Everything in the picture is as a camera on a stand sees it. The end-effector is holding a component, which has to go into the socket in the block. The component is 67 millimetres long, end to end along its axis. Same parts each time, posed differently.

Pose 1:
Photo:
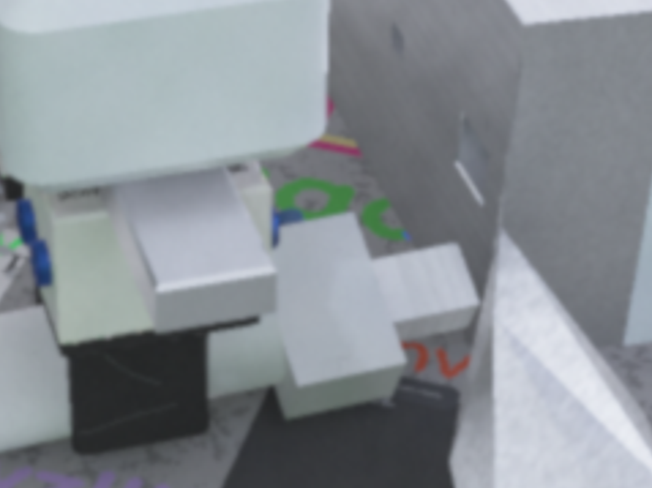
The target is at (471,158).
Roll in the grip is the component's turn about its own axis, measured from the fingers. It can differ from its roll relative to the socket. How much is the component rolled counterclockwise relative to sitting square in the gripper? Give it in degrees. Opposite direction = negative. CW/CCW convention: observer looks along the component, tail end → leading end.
-26.7

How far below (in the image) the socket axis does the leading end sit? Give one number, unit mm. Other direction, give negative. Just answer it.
16.2

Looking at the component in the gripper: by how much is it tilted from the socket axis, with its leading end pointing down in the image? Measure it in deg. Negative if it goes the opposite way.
-4.1

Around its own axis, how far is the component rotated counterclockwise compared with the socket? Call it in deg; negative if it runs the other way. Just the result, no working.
-26.6

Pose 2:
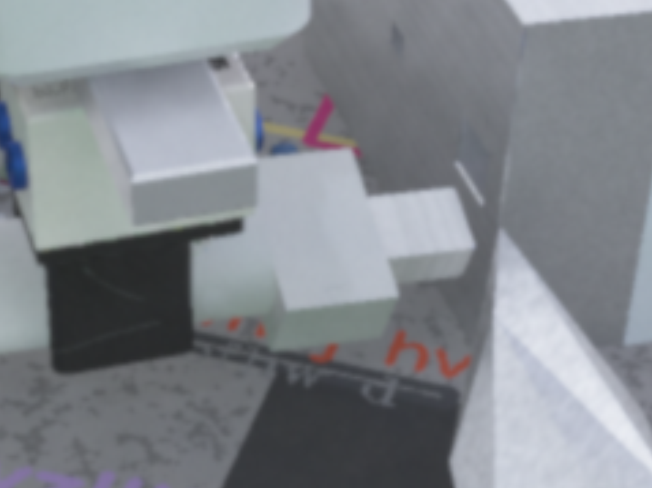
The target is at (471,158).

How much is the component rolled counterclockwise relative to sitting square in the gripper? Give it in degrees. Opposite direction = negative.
-22.7

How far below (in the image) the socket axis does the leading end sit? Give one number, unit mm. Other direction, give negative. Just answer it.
9.1

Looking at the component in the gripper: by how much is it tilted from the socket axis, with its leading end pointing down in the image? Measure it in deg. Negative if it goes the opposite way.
0.4

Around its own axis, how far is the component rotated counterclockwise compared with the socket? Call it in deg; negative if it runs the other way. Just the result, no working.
-22.8

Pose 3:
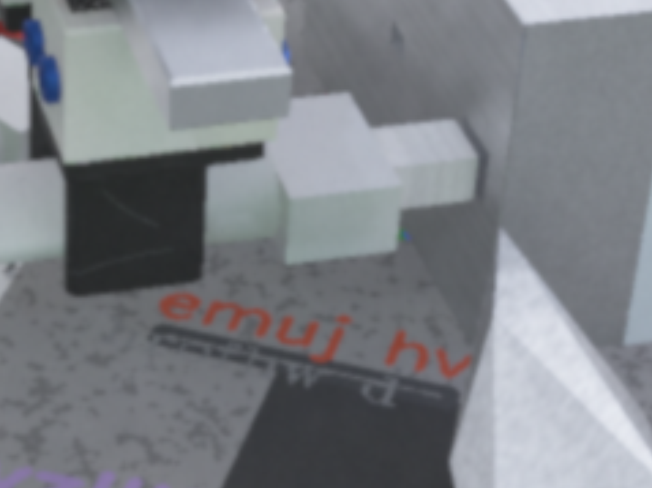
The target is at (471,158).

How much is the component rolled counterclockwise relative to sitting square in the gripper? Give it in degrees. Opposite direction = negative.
0.0

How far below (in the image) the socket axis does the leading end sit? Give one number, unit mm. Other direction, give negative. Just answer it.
0.0

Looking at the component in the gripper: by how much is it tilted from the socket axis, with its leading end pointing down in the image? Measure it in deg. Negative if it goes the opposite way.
0.0

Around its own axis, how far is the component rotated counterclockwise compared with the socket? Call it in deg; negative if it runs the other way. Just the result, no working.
0.0

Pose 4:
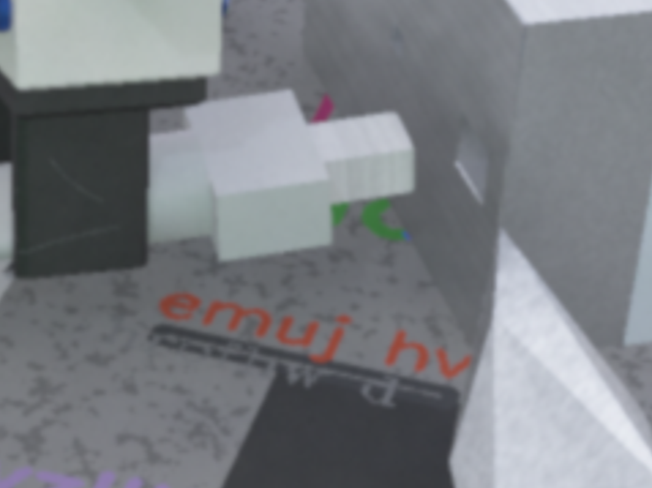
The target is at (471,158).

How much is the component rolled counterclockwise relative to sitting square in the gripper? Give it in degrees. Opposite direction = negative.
-12.1

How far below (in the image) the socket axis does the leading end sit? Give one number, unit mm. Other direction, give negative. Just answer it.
-1.9

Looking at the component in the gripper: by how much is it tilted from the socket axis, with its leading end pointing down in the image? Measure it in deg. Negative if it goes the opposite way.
-1.8

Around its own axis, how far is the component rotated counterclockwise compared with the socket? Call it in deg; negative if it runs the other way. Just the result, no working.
1.5

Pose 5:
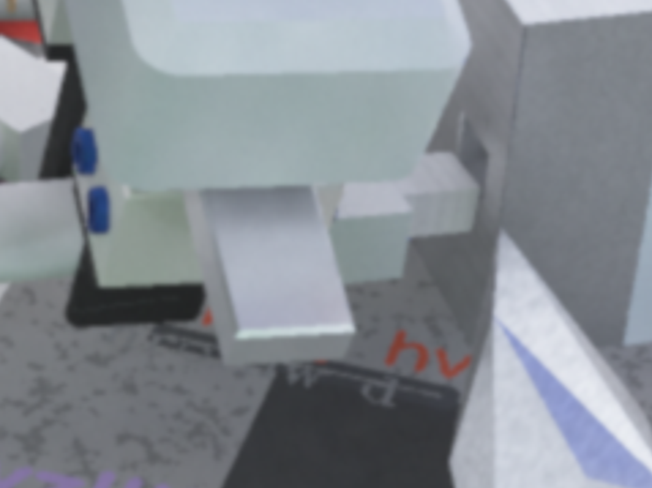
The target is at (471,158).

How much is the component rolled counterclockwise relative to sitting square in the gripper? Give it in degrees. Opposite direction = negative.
21.6

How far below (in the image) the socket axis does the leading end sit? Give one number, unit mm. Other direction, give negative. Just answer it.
4.1

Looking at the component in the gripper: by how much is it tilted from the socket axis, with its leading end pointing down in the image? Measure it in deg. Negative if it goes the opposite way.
1.6

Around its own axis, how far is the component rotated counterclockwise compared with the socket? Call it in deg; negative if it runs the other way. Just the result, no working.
1.7

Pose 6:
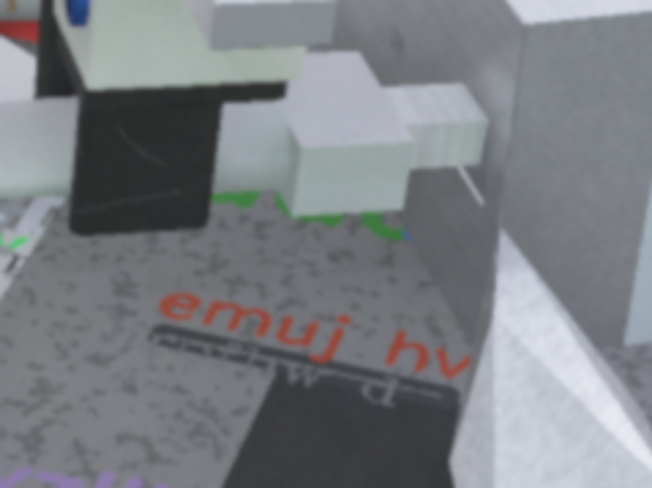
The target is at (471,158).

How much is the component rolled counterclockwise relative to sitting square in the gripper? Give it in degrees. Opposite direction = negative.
0.3

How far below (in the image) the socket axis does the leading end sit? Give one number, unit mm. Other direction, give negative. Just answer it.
-4.4

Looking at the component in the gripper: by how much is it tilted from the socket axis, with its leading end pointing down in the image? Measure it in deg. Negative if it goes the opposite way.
3.1

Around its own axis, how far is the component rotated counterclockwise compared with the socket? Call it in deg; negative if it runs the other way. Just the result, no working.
0.3

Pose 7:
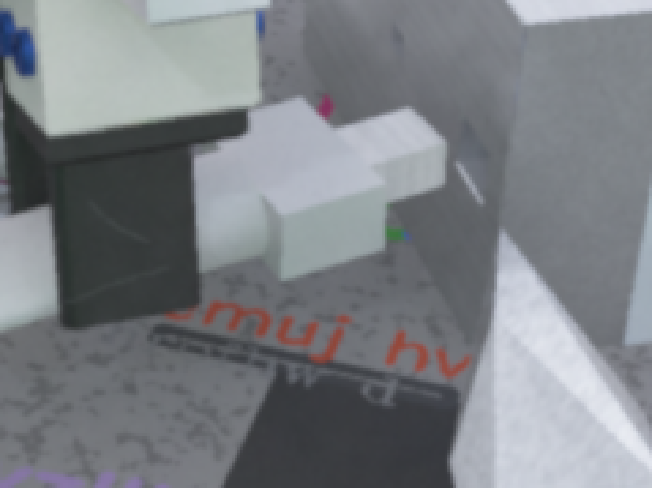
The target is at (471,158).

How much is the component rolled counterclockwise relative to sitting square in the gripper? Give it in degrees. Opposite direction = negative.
-14.8

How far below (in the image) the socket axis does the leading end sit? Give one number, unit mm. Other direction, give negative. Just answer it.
-2.3

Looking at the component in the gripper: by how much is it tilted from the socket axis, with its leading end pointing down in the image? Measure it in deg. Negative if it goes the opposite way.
-9.1

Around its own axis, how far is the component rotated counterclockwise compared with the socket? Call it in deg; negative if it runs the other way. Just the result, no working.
0.2

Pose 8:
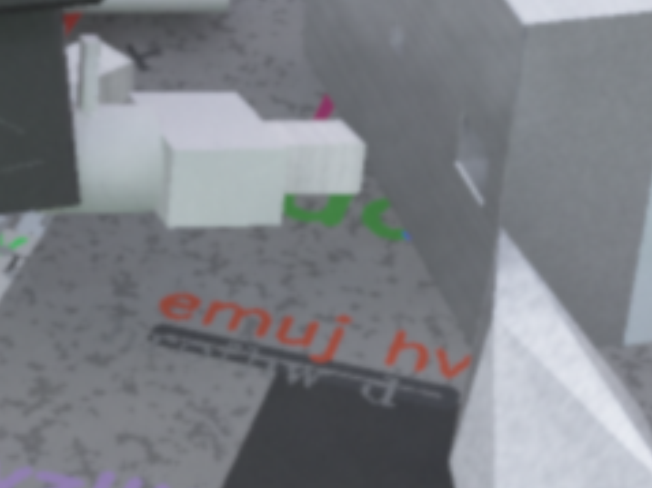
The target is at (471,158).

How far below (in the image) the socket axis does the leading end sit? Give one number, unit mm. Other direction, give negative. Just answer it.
-2.1

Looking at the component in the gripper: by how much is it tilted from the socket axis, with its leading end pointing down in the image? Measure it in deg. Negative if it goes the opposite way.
5.7

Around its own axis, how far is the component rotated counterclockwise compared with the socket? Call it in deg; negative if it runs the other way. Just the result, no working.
13.3
